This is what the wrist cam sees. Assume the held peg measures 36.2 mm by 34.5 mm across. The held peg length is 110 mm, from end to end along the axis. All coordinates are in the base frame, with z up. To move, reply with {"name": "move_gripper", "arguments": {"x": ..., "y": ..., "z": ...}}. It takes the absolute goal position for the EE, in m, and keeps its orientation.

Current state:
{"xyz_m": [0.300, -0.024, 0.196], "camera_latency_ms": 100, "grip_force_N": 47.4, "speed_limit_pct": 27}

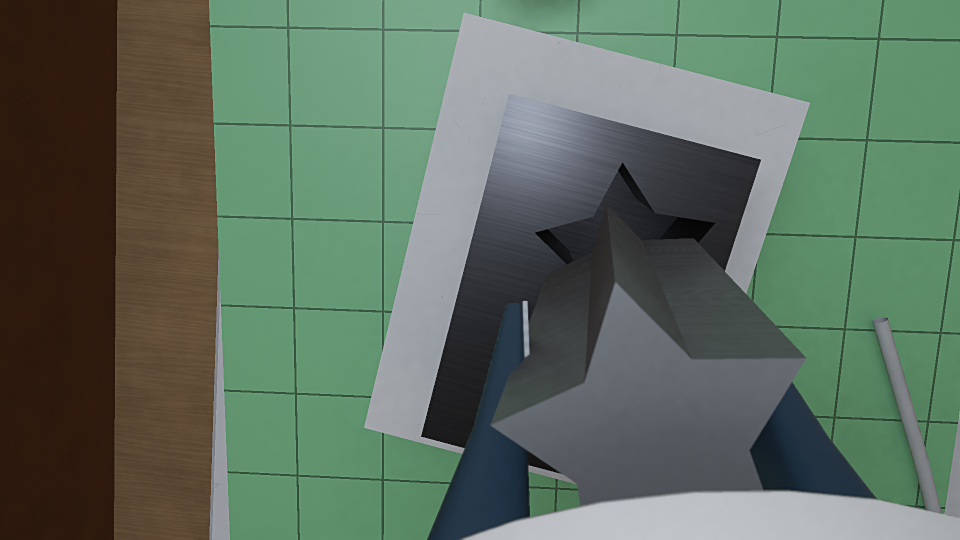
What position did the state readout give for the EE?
[0.300, -0.024, 0.196]
